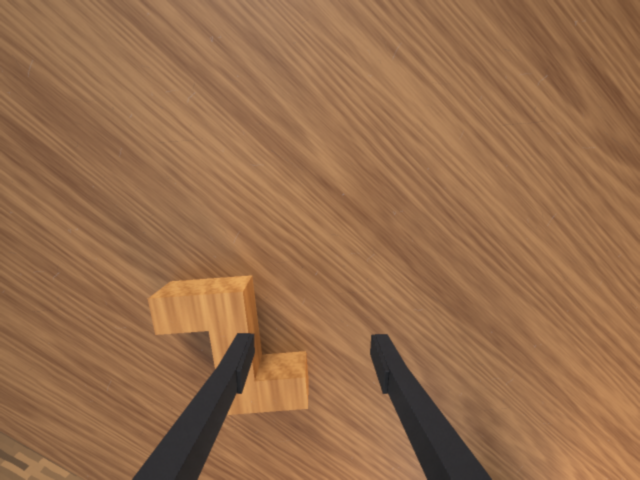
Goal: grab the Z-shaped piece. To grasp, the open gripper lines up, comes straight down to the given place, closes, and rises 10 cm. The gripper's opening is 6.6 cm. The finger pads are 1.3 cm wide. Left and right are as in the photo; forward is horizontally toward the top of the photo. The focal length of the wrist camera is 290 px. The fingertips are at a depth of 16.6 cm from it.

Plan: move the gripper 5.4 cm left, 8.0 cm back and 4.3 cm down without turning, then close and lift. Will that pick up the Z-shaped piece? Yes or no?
No

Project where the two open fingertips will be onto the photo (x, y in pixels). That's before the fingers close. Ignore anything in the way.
(200, 405) and (286, 405)

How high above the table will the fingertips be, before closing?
1.5 cm
